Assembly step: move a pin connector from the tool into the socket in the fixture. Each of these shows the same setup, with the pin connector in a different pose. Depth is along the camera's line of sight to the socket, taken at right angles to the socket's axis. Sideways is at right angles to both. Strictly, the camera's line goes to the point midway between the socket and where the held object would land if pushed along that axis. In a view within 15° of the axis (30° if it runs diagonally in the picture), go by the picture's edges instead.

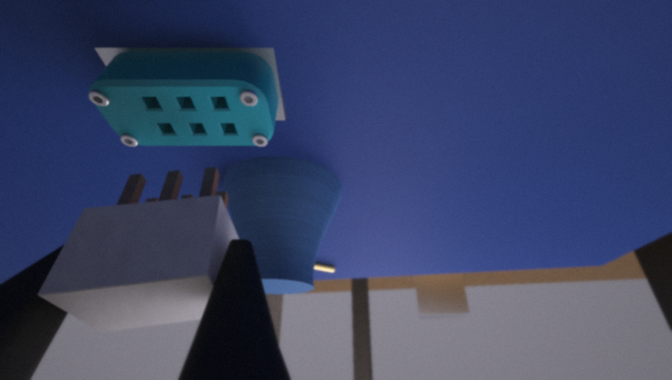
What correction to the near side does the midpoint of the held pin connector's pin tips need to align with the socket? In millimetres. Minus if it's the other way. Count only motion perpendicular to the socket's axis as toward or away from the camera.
9.4

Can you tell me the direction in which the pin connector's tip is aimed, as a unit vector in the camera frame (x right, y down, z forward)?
[-0.13, -0.73, 0.67]

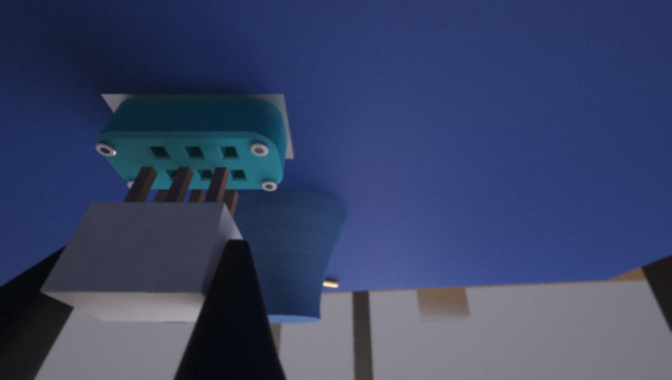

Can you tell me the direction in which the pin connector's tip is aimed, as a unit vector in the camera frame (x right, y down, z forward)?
[0.00, -0.79, 0.61]

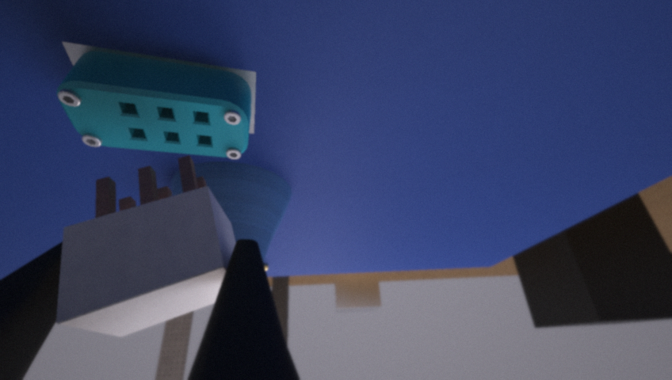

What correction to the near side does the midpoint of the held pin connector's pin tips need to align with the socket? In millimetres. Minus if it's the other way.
1.1

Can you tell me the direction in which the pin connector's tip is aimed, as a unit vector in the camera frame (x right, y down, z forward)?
[-0.36, -0.80, 0.48]

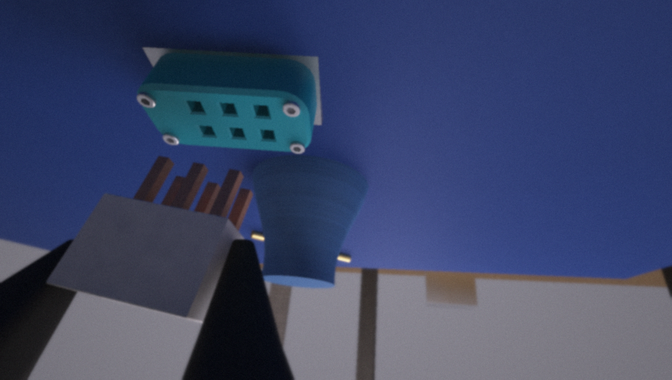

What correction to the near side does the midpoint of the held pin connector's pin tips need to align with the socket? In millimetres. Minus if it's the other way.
2.5

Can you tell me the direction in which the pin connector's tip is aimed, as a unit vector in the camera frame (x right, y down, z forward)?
[0.21, -0.86, 0.47]

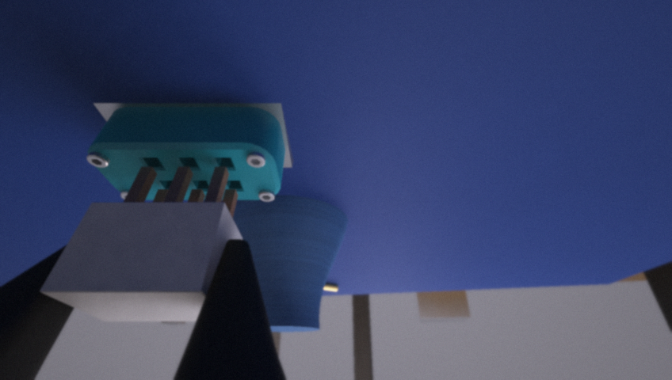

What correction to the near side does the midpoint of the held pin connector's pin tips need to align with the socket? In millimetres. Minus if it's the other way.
0.0

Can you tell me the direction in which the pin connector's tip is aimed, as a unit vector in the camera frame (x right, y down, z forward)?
[0.00, -0.79, 0.61]

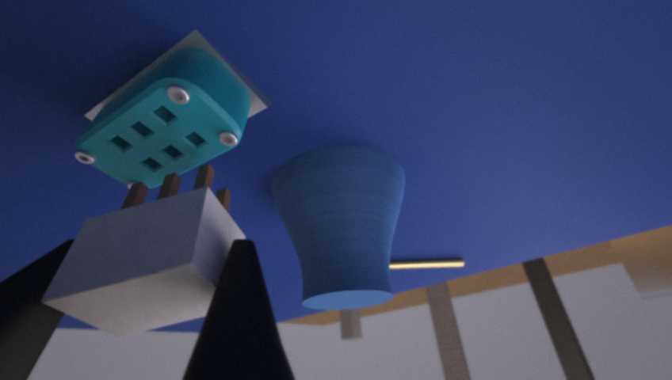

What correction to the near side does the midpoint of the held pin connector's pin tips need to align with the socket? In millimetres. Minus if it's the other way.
4.9

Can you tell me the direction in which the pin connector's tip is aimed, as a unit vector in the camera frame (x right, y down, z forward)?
[-0.14, -0.70, 0.70]

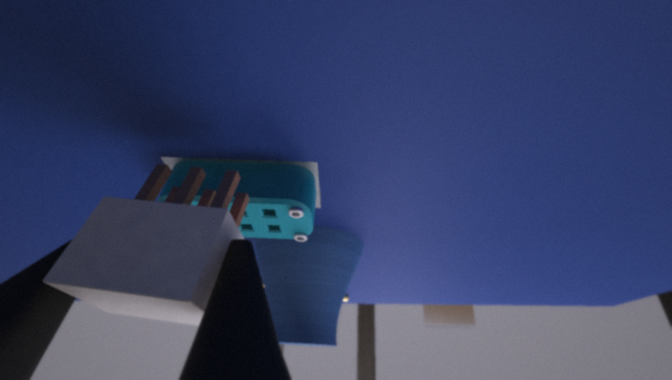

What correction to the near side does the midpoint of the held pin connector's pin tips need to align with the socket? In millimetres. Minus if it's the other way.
-21.8

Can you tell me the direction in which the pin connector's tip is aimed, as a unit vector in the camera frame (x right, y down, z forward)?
[0.14, -0.79, 0.60]

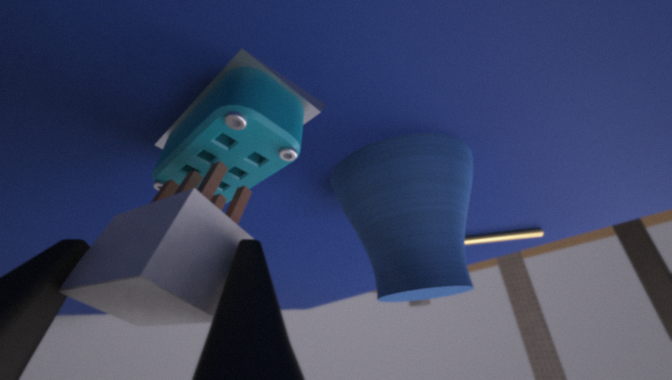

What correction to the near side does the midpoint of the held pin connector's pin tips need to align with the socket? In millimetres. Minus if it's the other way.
4.9

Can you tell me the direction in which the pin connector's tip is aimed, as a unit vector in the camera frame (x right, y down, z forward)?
[0.14, -0.73, 0.67]
